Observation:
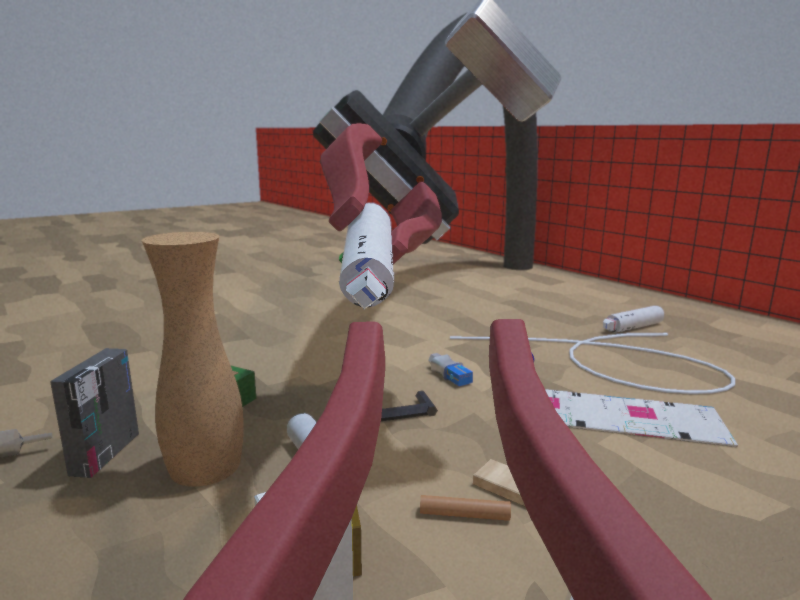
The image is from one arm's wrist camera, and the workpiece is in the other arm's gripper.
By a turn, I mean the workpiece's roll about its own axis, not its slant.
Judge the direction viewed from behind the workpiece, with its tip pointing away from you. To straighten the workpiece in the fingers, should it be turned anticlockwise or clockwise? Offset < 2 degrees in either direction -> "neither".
clockwise
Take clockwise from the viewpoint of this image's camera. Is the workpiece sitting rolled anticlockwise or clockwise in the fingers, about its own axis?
clockwise
